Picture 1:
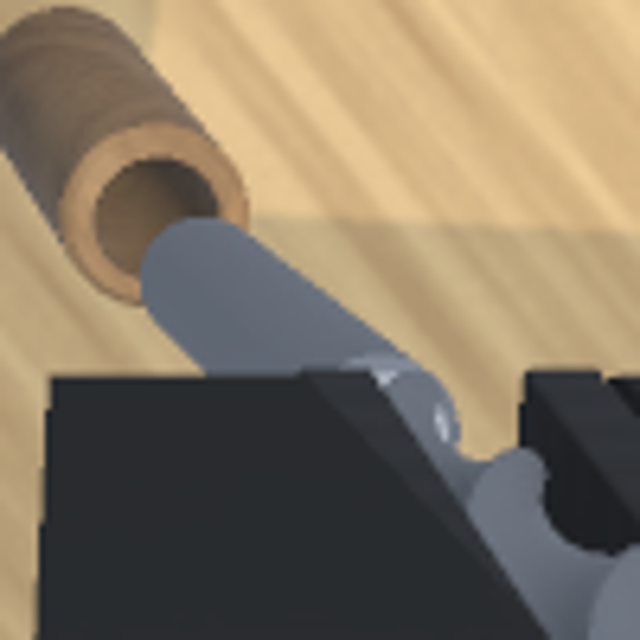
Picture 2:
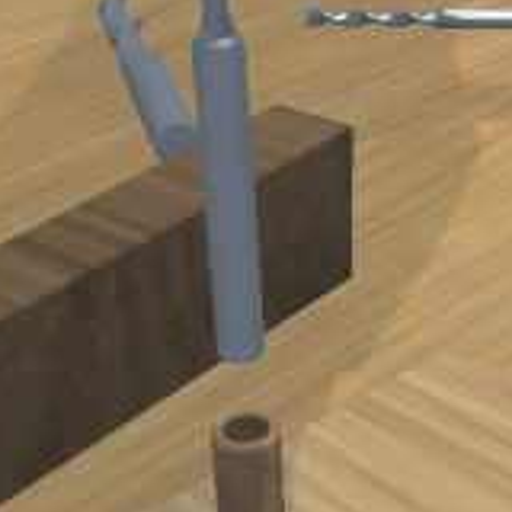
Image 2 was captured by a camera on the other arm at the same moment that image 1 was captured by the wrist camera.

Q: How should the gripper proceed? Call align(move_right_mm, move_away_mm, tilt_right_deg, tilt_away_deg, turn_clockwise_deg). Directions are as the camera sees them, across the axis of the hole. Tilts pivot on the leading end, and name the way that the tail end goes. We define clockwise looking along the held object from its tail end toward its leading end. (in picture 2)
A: align(0.0, -0.1, 1, -7, 0)
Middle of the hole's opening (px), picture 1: (156, 219)
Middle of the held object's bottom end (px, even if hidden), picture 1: (201, 278)
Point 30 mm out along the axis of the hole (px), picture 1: (329, 458)
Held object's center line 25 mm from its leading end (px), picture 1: (344, 402)
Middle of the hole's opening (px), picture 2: (245, 428)
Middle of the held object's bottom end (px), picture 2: (241, 355)
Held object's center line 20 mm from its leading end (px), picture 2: (226, 156)
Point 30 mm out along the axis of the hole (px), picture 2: (230, 154)
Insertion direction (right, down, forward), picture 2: [0.07, 0.75, 0.66]
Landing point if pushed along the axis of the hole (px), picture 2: (245, 428)
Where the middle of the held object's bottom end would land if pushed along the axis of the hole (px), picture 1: (156, 216)
